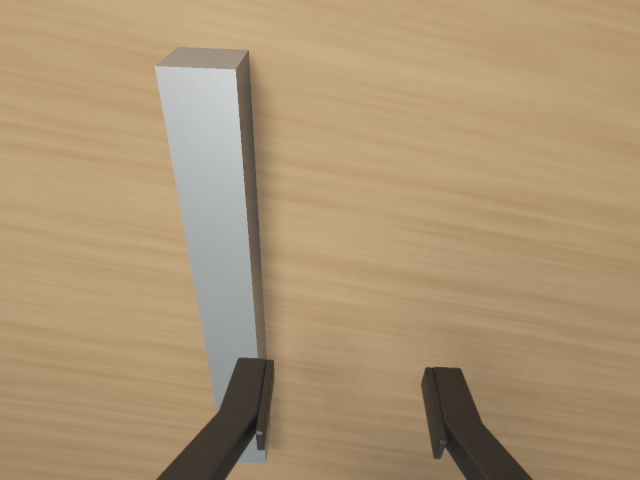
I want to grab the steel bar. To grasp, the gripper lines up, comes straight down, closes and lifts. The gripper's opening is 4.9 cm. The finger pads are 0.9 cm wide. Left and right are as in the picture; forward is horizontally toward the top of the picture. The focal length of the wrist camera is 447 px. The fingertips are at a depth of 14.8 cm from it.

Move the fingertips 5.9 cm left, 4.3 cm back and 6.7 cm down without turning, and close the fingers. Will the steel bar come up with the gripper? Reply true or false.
true

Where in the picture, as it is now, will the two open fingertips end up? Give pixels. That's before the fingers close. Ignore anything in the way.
(180, 312) and (276, 316)

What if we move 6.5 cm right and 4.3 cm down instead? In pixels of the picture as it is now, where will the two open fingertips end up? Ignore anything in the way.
(447, 286) and (569, 291)

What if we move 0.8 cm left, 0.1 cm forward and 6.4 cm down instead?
(272, 247) and (382, 252)

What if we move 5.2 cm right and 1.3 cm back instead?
(425, 396) and (568, 403)

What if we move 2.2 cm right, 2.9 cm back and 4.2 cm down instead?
(338, 334) and (448, 339)
